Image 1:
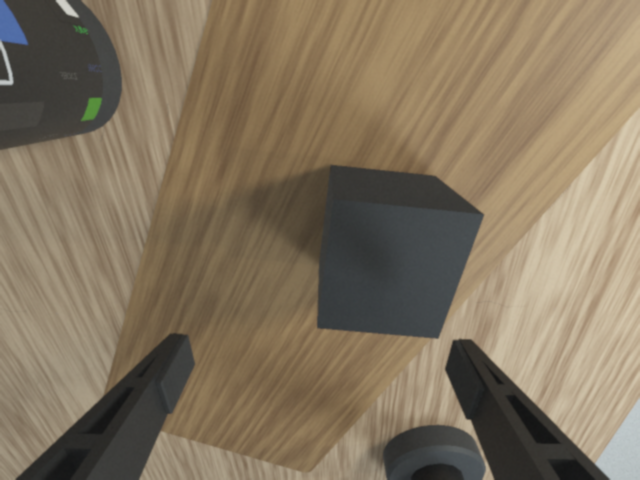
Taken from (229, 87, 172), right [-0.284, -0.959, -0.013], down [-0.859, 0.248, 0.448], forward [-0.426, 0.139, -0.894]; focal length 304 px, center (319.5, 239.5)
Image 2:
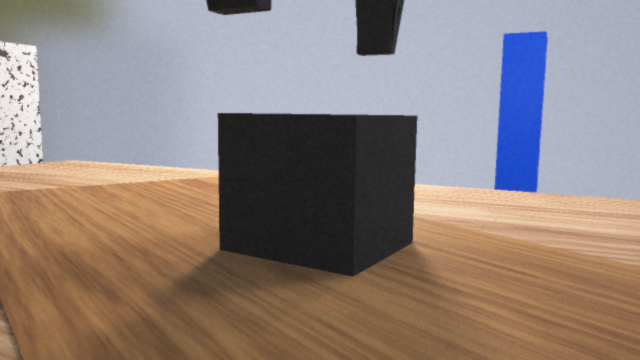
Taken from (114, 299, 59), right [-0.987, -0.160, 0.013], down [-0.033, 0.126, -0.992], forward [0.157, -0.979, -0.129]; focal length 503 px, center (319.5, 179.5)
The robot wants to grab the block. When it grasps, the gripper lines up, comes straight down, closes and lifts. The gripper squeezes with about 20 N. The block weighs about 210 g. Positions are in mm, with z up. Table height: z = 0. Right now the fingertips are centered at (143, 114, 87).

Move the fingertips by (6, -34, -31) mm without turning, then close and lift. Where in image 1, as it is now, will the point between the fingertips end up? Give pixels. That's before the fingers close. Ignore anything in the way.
(388, 273)

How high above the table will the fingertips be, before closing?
56 mm

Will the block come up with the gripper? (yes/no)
yes
